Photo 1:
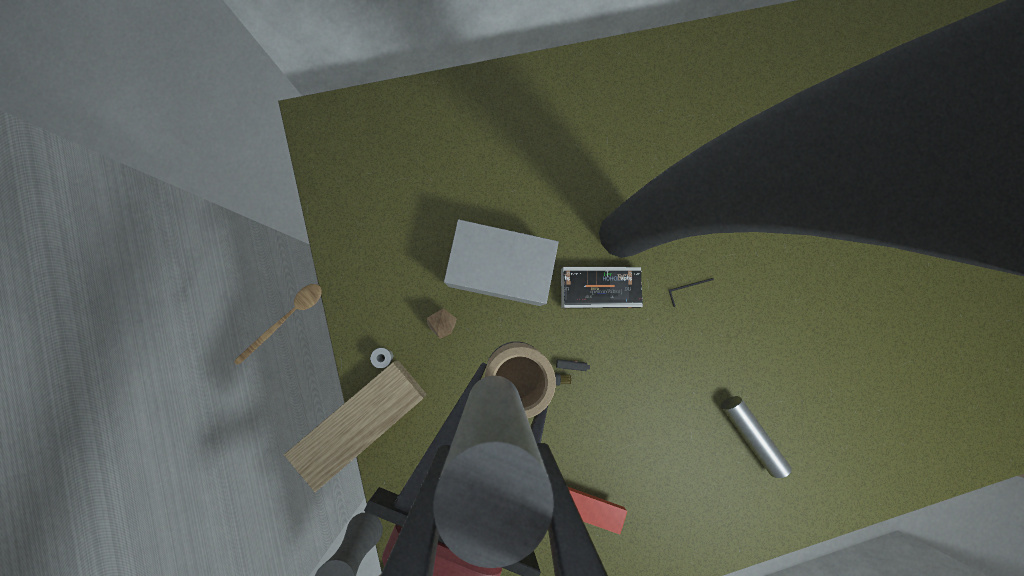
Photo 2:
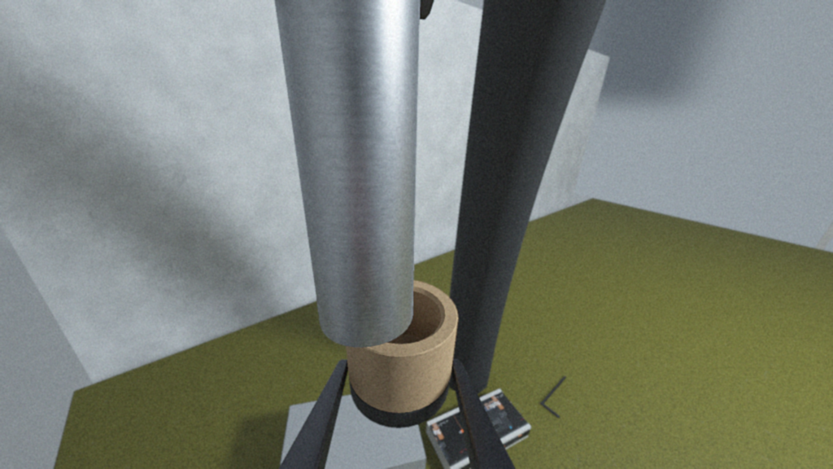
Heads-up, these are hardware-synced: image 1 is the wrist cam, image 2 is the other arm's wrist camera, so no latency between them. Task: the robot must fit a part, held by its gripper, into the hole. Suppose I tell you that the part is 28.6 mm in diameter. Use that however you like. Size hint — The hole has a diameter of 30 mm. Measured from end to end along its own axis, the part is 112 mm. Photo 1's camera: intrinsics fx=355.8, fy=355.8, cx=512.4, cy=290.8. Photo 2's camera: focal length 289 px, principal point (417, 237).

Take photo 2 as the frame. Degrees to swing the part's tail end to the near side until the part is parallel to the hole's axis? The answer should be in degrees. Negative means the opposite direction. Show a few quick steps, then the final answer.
Leading end at (367, 313)
50 mm back along its center line: (358, 148)
If it were straight, that would be at (360, 149)
The difference has a component of 1.2 px to the far side
At about 0.74 px/mm, that's 1.2 / 0.74 = 1.6 mm
Its tail end leans asin(1.6 / 50) = 2° that way, so its leading end points to the near side
Answer: 2

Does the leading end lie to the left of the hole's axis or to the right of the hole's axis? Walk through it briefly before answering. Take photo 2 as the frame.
Leading end at (367, 313), hole at (401, 310)
Gap along the axis ≈ 10.2 mm
Pushed straight in, it lands at (368, 337)
Its miss has a component of 33.0 px left
Scale that way ≈ 2.86 px/mm
Offset = 33.0 / 2.86 = 11.5 mm
Answer: Left

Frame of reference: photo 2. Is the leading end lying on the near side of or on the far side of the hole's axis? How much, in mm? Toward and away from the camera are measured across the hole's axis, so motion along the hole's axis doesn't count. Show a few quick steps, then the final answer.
Leading end at (367, 313), hole at (401, 310)
Gap along the axis ≈ 10.2 mm
Pushed straight in, it lands at (368, 337)
Its miss has a component of 25.5 px to the near side
Scale that way ≈ 1.99 px/mm
Offset = 25.5 / 1.99 = 12.8 mm
Answer: 12.8 mm to the near side
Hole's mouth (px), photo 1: (520, 382)
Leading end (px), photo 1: (494, 401)
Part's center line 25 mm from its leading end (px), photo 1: (494, 413)
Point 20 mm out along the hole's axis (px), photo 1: (522, 390)
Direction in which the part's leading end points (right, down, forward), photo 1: [-0.05, 0.09, 0.99]
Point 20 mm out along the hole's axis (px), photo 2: (402, 264)
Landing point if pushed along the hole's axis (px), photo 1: (494, 397)
